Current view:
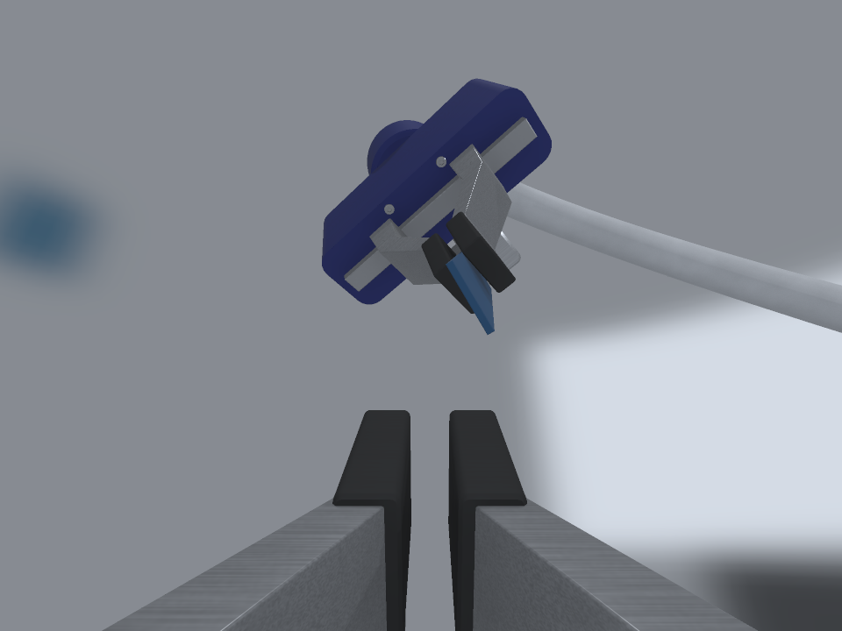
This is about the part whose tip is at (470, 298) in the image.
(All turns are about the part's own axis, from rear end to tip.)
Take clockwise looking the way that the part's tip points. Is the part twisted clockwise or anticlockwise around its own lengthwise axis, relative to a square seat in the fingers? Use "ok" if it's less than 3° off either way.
anticlockwise
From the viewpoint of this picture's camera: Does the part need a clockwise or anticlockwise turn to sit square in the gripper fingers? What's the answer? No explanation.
anticlockwise
